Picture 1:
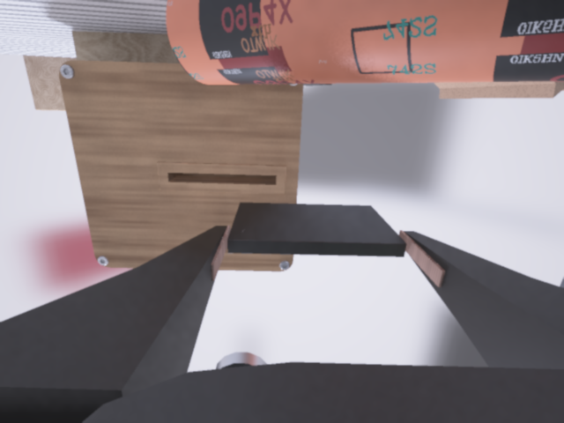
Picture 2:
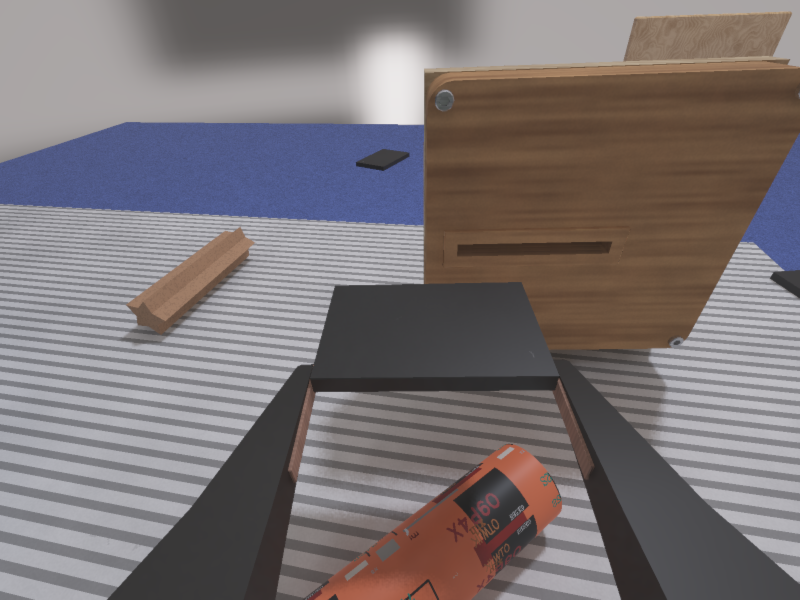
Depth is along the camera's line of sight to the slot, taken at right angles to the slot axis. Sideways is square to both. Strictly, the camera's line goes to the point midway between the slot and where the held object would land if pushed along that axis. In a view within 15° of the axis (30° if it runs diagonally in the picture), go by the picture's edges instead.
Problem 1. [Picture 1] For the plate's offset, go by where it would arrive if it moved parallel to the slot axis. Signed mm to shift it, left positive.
43.7 mm
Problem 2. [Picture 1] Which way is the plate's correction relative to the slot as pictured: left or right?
Left
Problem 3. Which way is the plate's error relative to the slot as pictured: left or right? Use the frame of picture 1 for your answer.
Right
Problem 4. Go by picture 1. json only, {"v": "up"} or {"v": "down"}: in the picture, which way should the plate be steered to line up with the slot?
{"v": "up"}
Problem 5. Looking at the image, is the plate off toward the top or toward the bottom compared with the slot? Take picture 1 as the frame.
It's off toward the bottom of the image.
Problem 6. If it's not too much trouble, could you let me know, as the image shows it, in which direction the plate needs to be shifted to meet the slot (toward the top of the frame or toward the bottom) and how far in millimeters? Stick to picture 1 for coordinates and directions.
Toward the top of the frame, 6.0 mm
